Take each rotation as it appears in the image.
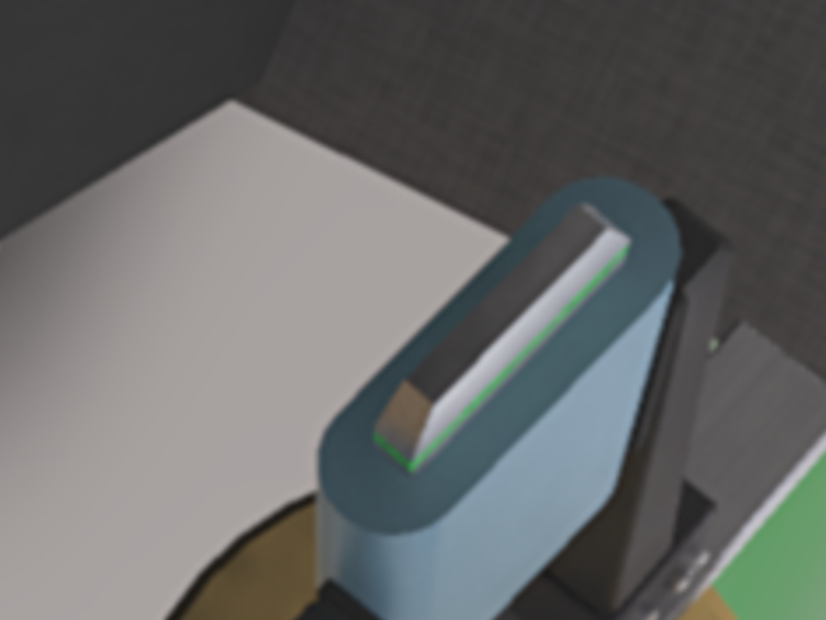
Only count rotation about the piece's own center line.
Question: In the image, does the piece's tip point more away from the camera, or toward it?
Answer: toward
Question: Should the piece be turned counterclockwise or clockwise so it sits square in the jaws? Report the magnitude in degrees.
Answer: counterclockwise, 3°
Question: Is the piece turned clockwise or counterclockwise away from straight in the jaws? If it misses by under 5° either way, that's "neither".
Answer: neither
